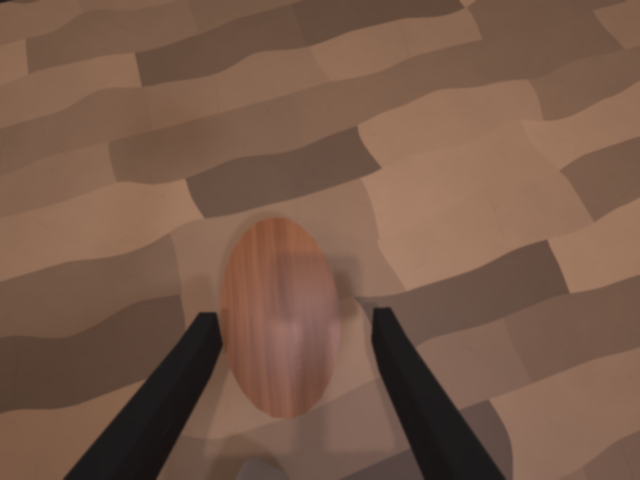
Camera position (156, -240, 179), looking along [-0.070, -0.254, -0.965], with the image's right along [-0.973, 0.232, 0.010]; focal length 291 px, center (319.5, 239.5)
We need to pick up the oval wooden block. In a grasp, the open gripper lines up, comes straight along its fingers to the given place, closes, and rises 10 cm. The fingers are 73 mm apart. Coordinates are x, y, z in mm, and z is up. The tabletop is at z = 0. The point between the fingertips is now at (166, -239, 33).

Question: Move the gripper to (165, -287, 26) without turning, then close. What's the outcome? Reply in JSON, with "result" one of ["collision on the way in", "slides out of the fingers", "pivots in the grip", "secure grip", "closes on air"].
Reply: {"result": "closes on air"}

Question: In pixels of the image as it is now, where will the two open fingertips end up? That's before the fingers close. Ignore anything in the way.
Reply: (214, 237) and (348, 234)

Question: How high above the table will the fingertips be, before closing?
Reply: 26 mm

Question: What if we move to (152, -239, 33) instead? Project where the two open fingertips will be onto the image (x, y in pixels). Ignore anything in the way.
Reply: (250, 322) and (400, 318)
